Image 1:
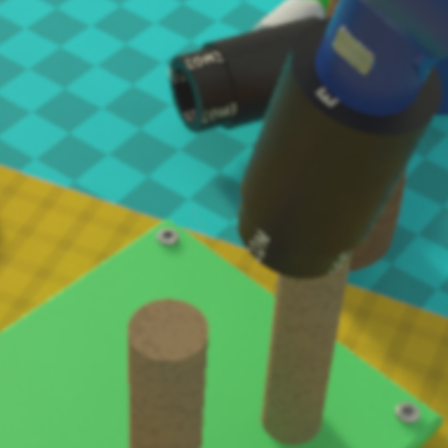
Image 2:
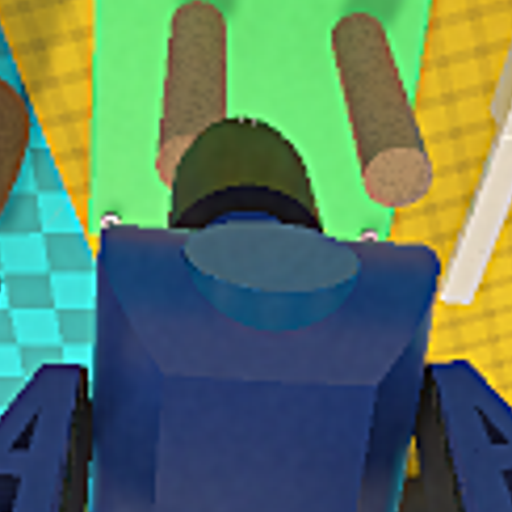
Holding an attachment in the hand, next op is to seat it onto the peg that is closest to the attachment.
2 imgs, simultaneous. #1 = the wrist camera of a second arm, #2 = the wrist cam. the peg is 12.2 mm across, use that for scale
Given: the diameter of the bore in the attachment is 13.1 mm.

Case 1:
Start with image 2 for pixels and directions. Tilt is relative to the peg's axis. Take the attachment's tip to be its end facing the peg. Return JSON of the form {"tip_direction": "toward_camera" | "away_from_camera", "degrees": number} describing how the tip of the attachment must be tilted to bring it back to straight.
{"tip_direction": "toward_camera", "degrees": 13}

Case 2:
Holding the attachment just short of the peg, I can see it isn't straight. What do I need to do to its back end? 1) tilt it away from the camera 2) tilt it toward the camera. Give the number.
1

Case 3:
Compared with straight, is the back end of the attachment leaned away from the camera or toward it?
Toward the camera

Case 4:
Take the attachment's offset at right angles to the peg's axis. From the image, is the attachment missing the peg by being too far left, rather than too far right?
No

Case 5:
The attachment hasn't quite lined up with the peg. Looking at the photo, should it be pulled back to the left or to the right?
It should be pulled back to the left.

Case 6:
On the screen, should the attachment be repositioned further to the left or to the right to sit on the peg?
It should be repositioned further to the left.
